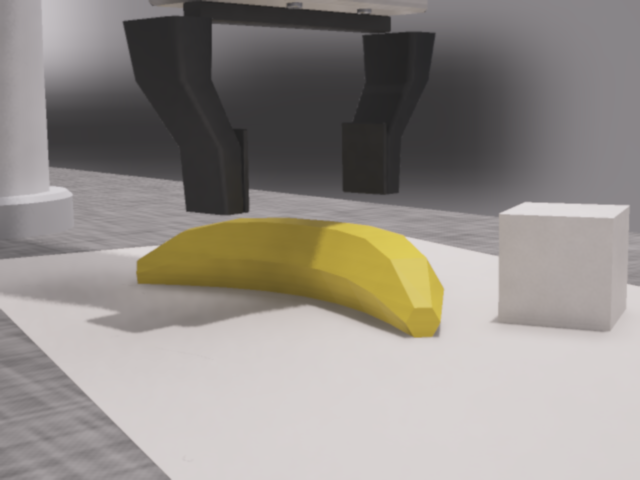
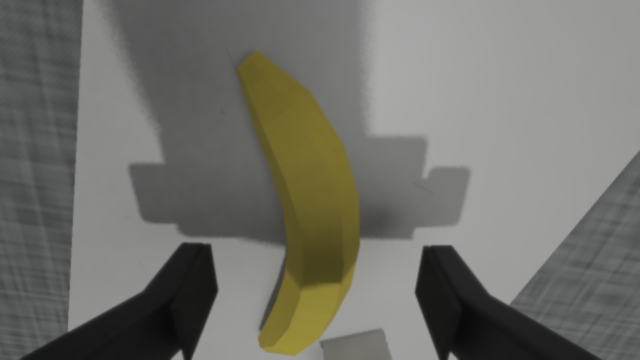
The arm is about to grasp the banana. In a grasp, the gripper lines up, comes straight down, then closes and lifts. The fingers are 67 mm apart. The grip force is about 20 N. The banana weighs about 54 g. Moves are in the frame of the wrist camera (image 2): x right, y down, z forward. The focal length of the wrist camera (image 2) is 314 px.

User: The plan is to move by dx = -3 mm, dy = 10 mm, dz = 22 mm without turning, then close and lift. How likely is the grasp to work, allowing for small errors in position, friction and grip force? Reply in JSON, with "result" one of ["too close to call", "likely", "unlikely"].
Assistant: {"result": "too close to call"}
